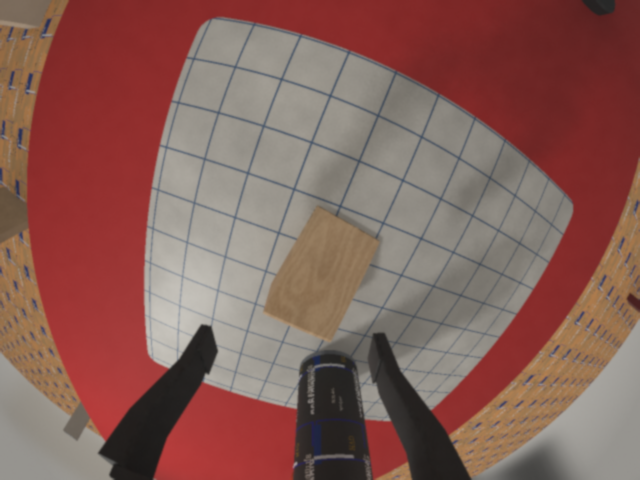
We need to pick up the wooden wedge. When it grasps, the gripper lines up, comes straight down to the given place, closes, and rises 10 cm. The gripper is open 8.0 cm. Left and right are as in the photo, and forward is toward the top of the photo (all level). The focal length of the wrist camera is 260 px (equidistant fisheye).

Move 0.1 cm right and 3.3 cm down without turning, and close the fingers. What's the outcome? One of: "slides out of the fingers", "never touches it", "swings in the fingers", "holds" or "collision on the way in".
slides out of the fingers

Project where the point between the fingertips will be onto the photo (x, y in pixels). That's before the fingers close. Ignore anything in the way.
[297, 306]

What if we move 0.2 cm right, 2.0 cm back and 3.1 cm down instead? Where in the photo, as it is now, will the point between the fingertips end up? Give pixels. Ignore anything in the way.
[299, 333]

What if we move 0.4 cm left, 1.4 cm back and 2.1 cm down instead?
[287, 337]

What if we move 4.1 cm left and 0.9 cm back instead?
[218, 352]

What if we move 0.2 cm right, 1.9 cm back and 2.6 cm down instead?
[298, 336]

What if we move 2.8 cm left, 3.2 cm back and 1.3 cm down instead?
[252, 363]

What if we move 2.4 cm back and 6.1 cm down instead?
[300, 310]

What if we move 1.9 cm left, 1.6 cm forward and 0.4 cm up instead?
[247, 326]

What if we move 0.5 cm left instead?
[280, 345]
